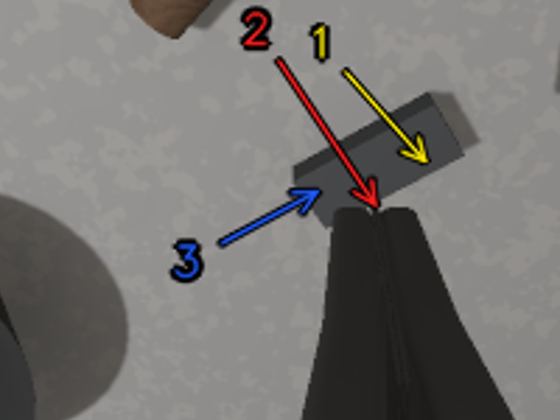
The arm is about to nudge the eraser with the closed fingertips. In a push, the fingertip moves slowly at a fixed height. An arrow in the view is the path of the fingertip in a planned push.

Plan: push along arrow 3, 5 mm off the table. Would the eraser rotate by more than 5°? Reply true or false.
false
